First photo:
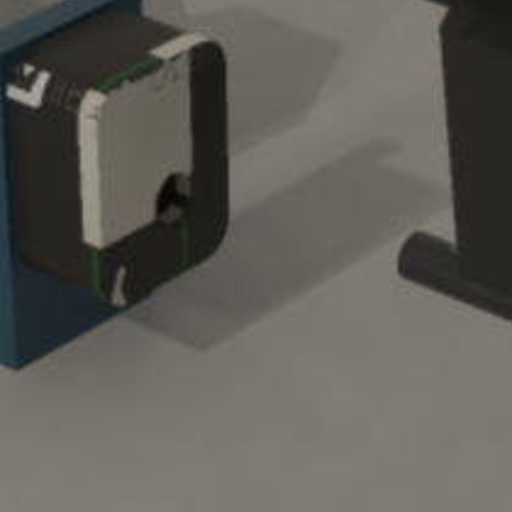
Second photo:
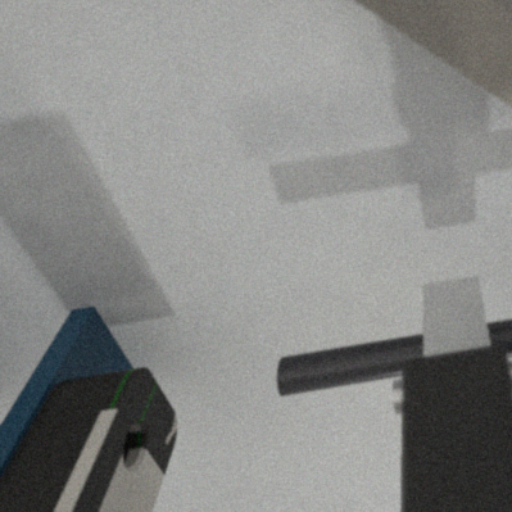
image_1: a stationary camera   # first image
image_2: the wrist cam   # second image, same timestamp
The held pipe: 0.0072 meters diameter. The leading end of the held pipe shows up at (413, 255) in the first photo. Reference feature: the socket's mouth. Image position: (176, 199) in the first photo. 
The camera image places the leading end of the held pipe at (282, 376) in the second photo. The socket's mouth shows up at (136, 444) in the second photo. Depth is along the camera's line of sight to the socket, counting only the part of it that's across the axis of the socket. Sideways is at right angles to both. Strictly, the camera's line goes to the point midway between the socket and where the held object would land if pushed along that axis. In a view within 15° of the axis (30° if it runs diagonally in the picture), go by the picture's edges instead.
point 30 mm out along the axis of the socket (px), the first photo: (339, 265)
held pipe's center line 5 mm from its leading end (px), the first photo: (442, 266)
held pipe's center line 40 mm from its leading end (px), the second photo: (471, 344)
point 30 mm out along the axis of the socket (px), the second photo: (277, 420)
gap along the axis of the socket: 34 mm
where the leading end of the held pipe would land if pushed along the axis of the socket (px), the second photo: (118, 403)
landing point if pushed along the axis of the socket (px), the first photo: (230, 182)
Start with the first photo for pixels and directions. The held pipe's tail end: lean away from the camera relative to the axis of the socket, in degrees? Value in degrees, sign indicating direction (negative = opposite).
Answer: 0
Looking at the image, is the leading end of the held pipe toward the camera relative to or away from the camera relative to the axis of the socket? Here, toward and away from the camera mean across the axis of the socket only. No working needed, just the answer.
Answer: away
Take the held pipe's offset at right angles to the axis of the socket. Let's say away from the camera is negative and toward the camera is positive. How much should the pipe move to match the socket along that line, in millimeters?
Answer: +10 mm
